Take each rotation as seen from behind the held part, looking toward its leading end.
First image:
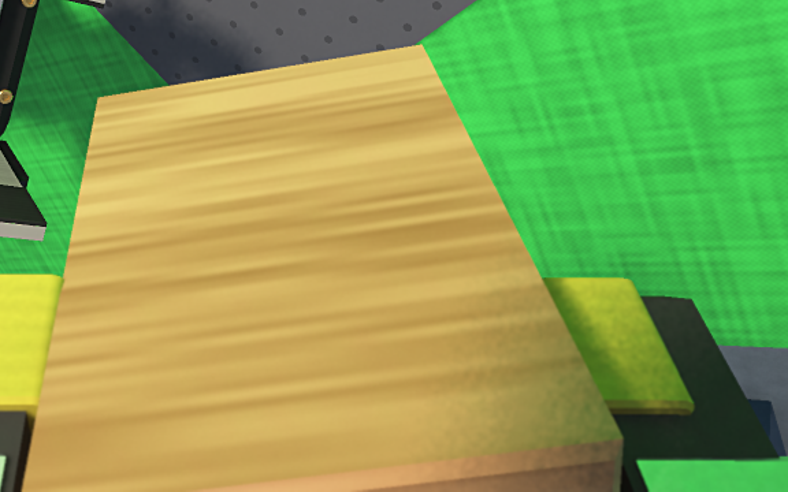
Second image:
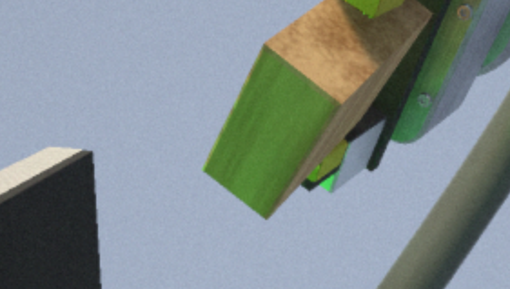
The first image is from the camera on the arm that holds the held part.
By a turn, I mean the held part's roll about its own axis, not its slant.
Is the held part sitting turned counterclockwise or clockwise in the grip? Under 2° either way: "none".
Counterclockwise
